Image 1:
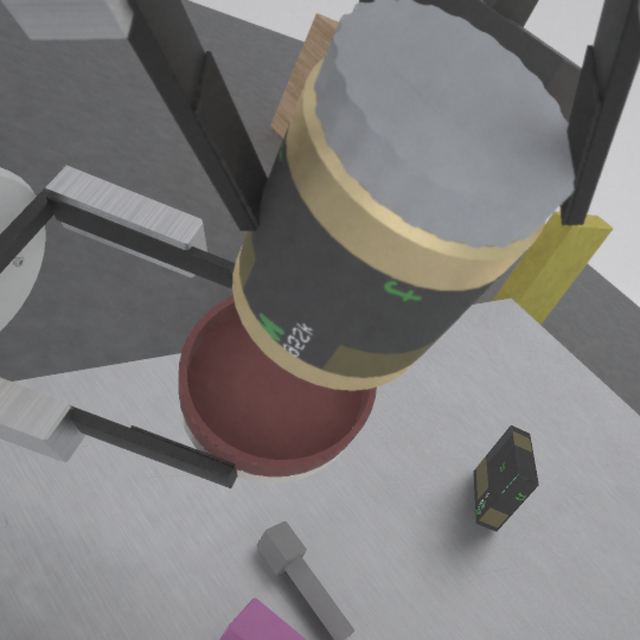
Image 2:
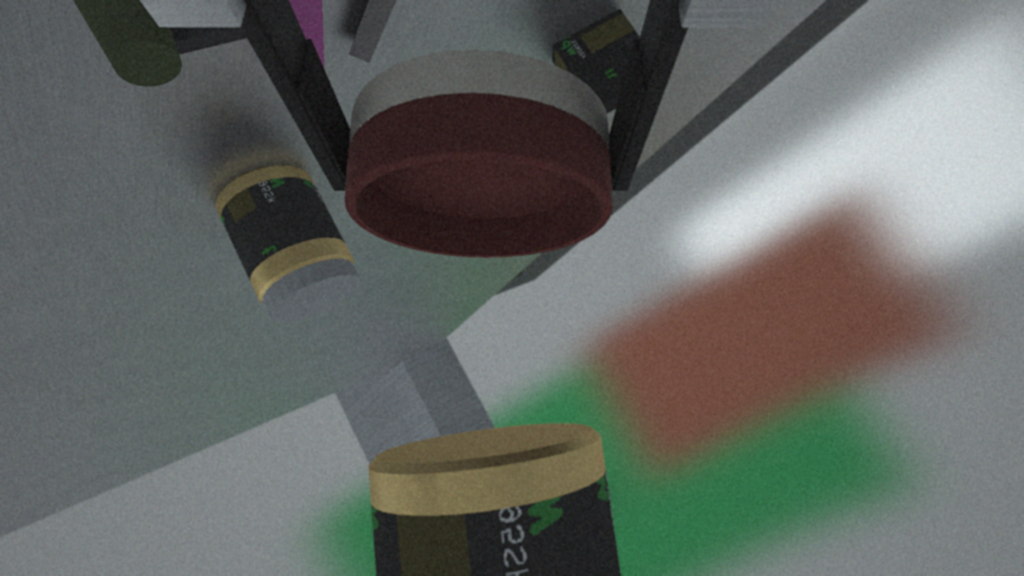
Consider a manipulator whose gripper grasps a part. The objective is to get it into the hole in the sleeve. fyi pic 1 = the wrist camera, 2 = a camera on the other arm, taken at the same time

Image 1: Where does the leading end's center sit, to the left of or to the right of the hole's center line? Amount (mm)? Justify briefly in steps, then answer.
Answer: Leading end at [334, 301], hole at [283, 372]
Gap along the axis ≈ 62.2 mm
Pushed straight in, it lands at [301, 374]
Its miss has a component of 17.0 px right
Scale that way ≈ 2.6 px/mm
Offset = 17.0 / 2.6 = 6.5 mm
Final answer: 6.5 mm right
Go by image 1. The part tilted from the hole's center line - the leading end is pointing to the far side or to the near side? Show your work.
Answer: If it were straight, the part would be seen about 31° from end-on
It's seen about 38° from end-on
Its back end leans 38 - 31 = 7° to the far side, so its leading end points to the near side
Final answer: Near side
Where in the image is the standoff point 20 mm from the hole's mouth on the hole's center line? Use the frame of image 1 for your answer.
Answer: [291, 351]
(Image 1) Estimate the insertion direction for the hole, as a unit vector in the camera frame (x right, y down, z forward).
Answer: [-0.38, 0.41, 0.83]
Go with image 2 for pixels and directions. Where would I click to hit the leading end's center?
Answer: [485, 440]
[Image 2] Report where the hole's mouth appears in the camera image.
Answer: [480, 218]
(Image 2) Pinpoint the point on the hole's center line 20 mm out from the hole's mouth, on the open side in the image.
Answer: [479, 284]
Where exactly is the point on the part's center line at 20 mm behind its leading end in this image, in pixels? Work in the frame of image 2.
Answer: [493, 517]
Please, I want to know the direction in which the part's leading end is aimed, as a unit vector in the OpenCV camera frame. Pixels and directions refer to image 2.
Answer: [-0.12, -0.98, 0.16]
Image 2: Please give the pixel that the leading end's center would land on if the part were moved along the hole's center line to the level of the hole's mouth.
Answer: [488, 226]
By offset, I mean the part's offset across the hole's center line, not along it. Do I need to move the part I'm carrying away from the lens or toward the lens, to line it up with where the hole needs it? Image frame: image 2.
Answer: I need to move it toward the lens.
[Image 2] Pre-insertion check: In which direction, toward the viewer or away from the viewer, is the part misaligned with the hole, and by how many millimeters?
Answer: Away from the viewer, 6.3 mm
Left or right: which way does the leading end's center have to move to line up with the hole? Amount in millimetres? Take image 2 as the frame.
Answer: 2.3 mm left
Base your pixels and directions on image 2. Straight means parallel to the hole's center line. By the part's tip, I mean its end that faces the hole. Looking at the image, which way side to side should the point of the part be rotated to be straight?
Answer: Right
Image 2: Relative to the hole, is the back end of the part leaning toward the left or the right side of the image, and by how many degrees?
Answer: Toward the right side, 7 degrees
